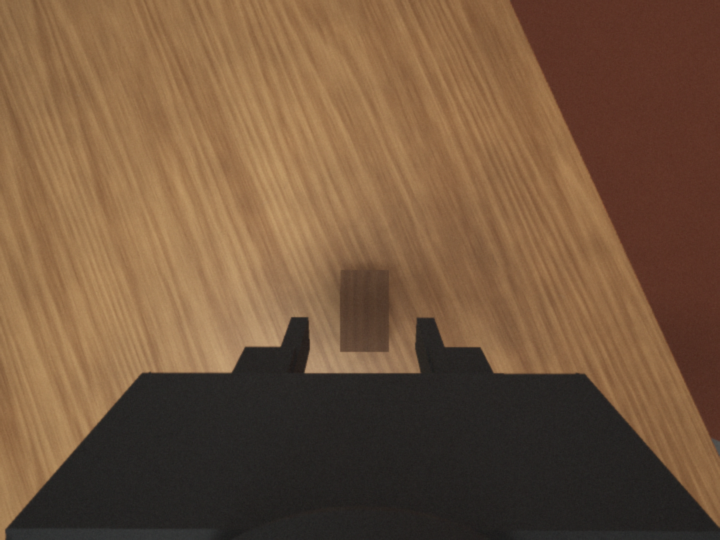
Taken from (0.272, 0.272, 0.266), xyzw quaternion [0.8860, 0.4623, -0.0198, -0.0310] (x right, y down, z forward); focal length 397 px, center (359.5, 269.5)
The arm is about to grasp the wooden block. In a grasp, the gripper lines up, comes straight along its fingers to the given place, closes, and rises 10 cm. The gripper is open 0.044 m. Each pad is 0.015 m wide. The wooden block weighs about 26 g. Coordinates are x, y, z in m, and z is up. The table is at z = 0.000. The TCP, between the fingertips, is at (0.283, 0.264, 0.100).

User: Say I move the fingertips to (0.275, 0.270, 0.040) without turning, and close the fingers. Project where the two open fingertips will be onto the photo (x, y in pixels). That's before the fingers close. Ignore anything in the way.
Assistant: (324, 305) and (402, 305)

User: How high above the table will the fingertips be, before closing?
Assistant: 0.040 m

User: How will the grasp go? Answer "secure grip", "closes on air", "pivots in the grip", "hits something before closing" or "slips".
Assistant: closes on air

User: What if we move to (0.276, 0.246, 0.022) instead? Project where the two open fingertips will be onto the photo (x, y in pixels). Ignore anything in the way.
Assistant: (295, 330) and (367, 330)

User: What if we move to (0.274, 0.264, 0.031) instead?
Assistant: (316, 309) and (390, 309)
